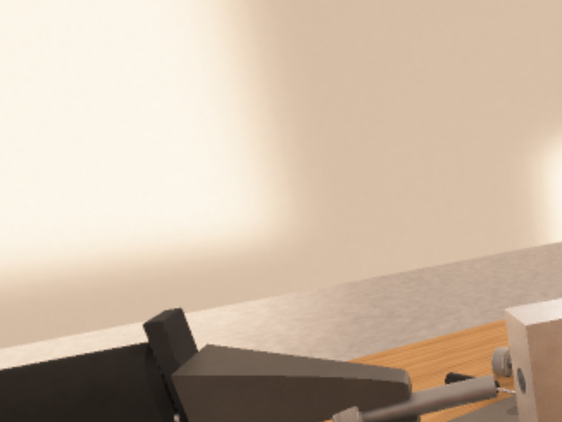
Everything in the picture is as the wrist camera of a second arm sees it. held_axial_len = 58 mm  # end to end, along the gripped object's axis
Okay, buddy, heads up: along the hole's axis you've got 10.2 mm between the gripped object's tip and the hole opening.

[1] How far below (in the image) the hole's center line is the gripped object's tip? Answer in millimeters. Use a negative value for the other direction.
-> -0.6
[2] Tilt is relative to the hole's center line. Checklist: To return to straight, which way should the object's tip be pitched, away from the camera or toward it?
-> The tip should be pitched 10.2° away from the camera.
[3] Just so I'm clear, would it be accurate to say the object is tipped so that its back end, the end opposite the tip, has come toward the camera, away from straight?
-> No
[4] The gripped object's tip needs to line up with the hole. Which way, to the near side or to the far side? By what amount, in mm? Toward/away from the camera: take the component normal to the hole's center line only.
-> Hard to tell from this view: somewhere between 9.0 mm to the near side and 4.0 mm to the far side. I'd look again from closer, or from another side.
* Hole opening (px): (521, 381)
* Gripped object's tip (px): (495, 385)
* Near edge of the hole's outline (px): (524, 380)
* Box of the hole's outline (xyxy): [517, 367, 526, 394]
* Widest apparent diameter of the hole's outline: 28 px
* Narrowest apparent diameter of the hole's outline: 6 px
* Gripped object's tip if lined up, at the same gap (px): (496, 386)
